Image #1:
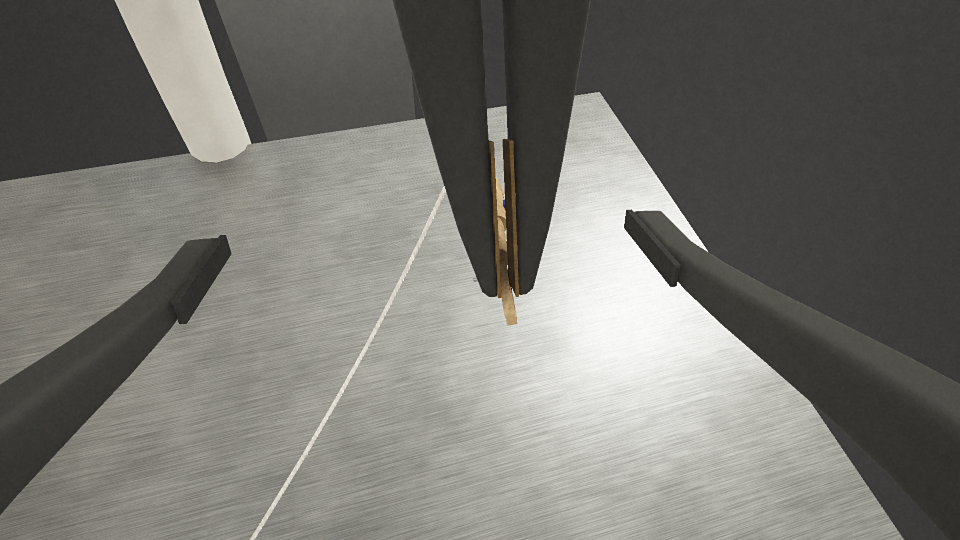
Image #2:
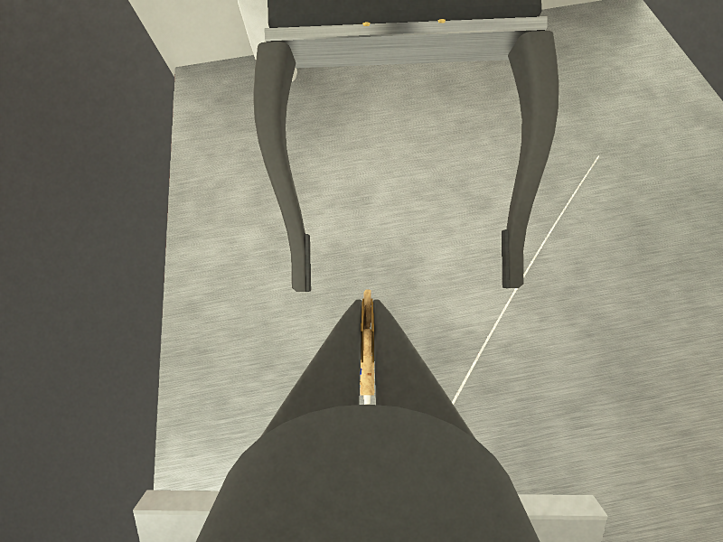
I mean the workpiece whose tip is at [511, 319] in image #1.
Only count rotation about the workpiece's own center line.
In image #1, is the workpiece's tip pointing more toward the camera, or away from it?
toward
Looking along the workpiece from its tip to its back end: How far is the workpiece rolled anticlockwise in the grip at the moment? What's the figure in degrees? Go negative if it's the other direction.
11.3
